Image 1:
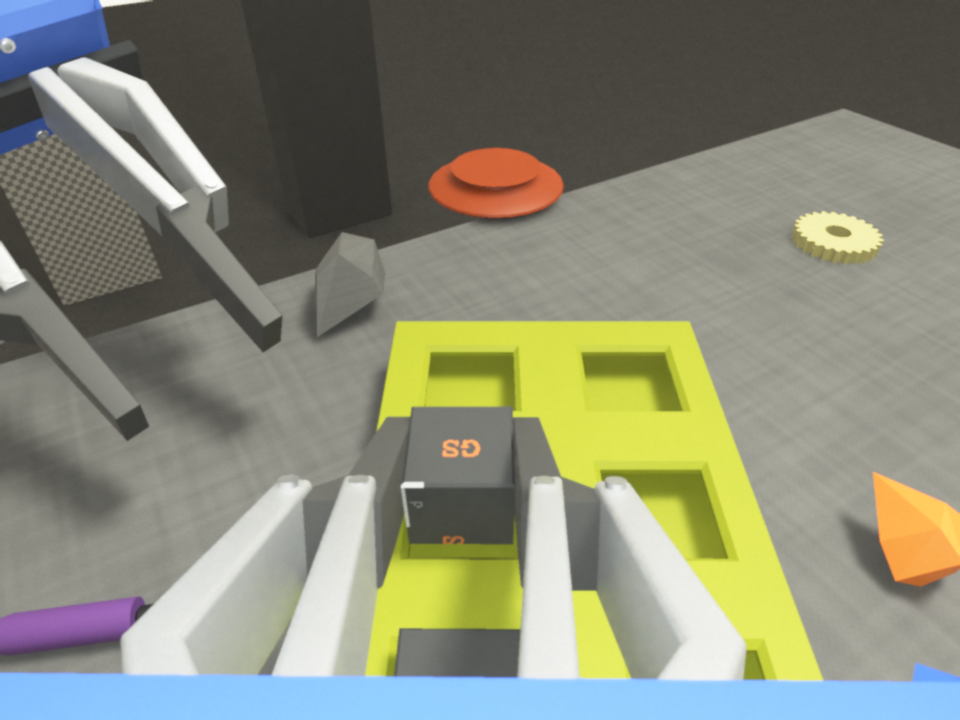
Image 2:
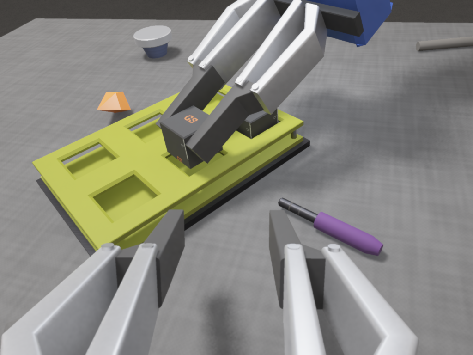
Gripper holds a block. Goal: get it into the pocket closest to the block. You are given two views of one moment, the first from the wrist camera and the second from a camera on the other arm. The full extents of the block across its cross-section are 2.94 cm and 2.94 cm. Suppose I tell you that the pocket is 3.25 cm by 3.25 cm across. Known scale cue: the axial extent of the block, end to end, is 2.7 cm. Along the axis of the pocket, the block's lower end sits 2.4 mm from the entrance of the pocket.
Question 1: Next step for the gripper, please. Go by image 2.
It's lined up and straight, so push it straight in.
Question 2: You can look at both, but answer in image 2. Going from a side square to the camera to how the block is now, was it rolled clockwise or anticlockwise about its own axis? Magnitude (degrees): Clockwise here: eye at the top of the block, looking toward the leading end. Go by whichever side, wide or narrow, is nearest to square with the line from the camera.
Anticlockwise, 29°
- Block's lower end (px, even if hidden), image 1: (462, 503)
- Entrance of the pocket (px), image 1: (466, 506)
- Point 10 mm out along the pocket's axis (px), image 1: (465, 485)
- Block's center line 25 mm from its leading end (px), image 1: (460, 447)
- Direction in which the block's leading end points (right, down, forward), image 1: [0.01, 0.76, 0.65]
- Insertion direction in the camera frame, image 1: [0.01, 0.76, 0.65]
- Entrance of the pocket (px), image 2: (194, 154)
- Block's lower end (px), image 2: (195, 151)
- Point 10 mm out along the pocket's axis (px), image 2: (191, 143)
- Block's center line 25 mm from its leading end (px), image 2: (189, 122)
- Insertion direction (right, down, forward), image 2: [0.09, 0.75, 0.66]
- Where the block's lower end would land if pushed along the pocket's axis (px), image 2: (195, 154)
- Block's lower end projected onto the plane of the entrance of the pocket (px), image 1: (463, 508)
